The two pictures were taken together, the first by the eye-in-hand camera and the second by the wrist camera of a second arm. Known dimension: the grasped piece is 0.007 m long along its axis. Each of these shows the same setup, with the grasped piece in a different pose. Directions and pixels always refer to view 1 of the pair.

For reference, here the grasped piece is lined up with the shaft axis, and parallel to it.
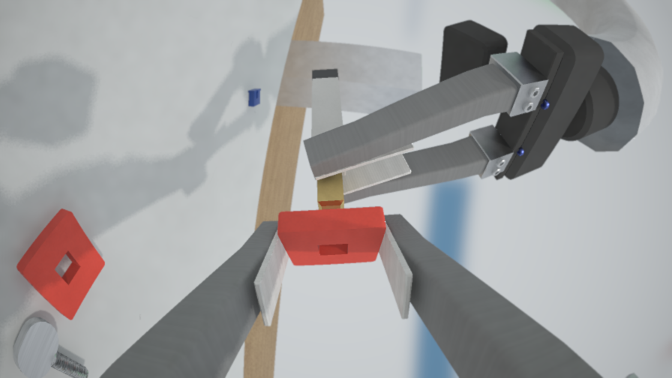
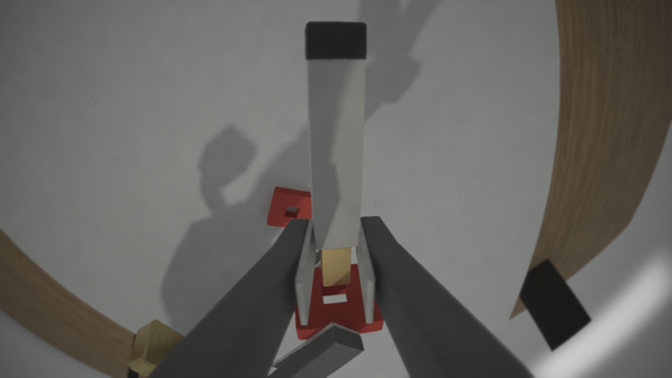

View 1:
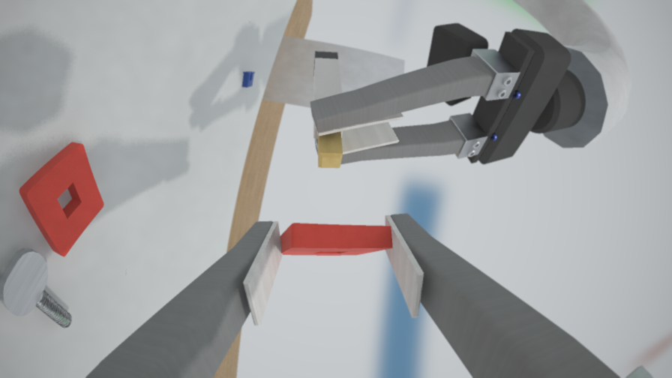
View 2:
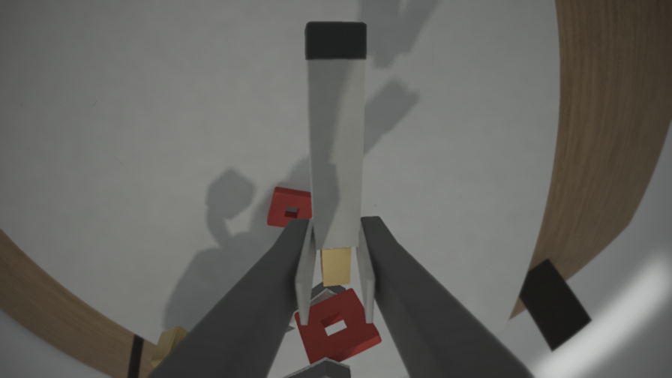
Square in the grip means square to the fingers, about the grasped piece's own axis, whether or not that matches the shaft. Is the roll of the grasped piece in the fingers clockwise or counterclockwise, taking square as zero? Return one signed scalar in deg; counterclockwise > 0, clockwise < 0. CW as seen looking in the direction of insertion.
-19
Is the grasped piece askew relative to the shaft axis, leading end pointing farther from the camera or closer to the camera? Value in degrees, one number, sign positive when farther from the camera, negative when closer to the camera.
-16
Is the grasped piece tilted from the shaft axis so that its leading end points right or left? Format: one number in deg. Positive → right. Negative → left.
2
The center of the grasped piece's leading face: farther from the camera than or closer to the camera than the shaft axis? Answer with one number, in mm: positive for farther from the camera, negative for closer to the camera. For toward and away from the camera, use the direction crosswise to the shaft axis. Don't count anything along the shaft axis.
-1.1
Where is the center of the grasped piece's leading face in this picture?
(330, 232)
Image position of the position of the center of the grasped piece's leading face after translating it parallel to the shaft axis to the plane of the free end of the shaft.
(327, 161)
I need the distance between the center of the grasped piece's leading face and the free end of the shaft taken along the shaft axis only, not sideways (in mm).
32.0

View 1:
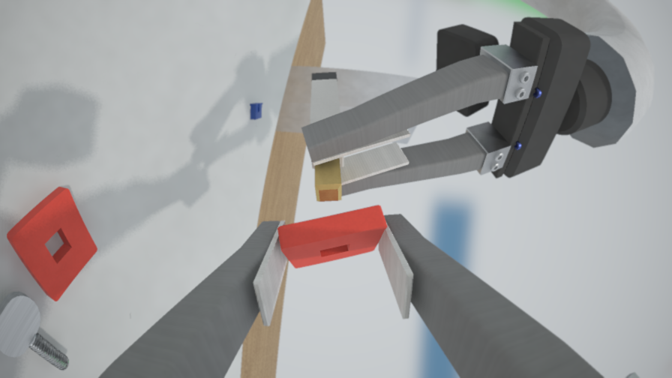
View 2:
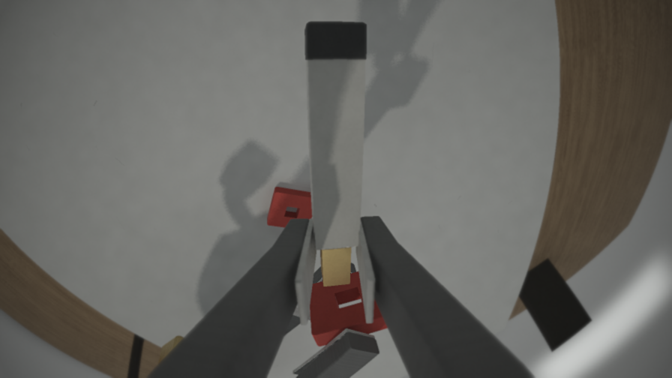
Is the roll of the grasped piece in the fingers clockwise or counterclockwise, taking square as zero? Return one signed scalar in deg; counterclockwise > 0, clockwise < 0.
-1
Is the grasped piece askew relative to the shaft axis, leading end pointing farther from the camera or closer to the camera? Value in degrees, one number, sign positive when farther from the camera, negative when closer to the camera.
-13
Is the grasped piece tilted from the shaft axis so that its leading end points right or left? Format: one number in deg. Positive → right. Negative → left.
-11
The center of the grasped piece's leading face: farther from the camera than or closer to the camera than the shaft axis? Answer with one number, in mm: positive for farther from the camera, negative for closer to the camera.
5.1
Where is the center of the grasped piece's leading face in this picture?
(330, 231)
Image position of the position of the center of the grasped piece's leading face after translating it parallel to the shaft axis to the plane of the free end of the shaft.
(329, 204)
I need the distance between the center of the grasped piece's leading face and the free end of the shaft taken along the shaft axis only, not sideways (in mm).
12.1

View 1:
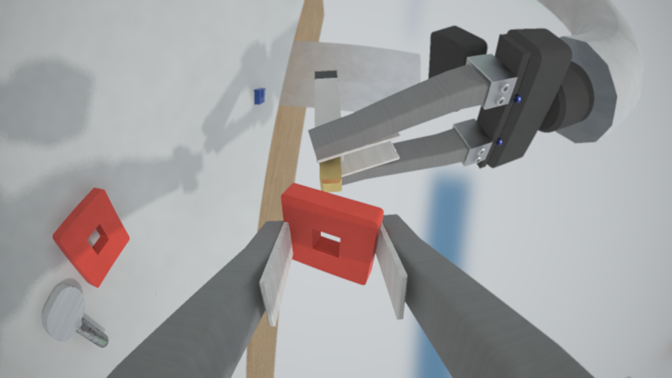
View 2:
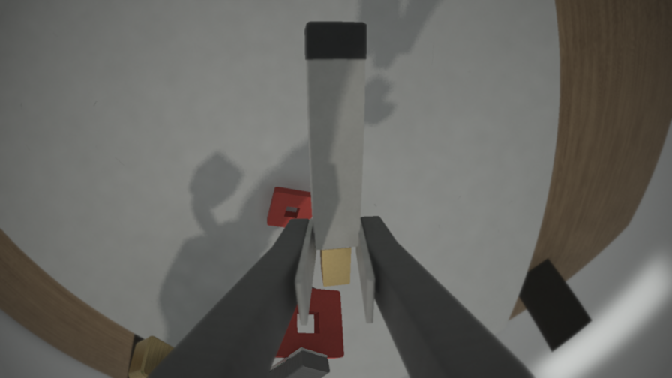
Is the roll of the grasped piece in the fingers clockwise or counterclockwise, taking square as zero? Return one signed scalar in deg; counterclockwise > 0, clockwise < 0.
-5
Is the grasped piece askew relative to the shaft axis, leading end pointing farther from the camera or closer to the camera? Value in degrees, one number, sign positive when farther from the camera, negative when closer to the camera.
22
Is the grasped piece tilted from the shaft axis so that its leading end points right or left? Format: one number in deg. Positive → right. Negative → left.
25
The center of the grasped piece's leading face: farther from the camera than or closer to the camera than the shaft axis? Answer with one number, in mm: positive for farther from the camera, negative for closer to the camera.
-11.8
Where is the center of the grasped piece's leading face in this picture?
(334, 230)
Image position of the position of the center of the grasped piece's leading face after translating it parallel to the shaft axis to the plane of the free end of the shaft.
(331, 171)
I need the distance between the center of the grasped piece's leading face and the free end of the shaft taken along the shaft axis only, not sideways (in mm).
26.0

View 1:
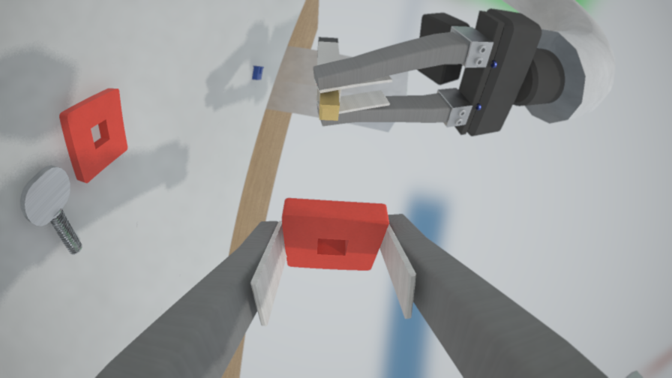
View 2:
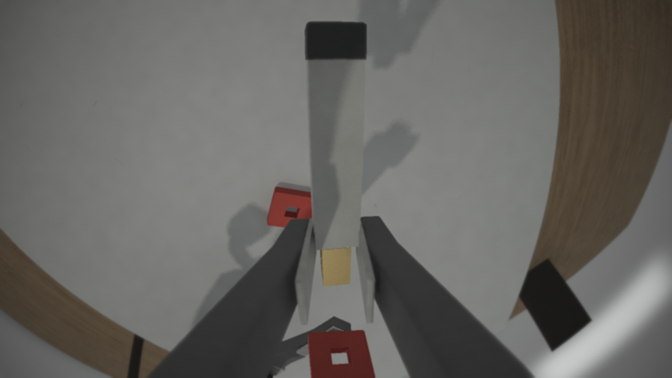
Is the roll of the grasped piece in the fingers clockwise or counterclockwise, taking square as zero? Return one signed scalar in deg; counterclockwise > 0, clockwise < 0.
-7
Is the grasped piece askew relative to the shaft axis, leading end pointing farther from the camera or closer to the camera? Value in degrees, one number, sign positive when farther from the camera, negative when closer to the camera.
8
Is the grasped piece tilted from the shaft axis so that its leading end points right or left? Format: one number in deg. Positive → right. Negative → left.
2
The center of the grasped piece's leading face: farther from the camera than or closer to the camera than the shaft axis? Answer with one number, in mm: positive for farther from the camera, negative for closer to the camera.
2.6
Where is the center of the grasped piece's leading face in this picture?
(332, 230)
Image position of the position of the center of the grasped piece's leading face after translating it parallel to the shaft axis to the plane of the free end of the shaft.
(329, 118)
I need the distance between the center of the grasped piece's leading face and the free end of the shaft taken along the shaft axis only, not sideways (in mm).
61.6
